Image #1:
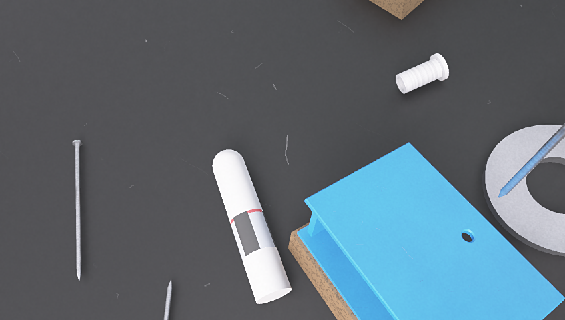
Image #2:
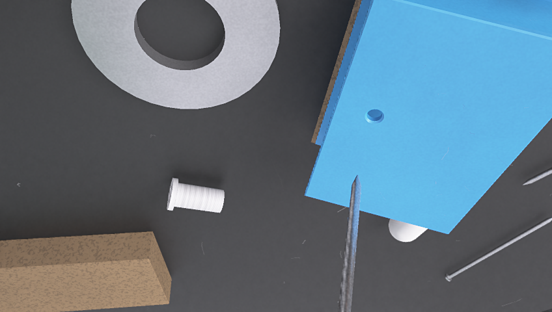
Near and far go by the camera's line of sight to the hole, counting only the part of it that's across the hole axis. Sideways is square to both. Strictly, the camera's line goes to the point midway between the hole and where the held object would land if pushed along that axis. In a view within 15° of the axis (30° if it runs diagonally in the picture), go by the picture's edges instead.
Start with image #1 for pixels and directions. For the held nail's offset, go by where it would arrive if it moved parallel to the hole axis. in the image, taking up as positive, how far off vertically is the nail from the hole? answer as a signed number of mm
+1.8 mm
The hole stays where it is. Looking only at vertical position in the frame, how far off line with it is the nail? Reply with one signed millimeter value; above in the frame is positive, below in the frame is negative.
+1.8 mm
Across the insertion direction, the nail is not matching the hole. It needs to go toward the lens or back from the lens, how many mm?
Toward the lens, 2.8 mm.
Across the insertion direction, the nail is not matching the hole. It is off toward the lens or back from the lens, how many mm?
Back from the lens, 2.8 mm.
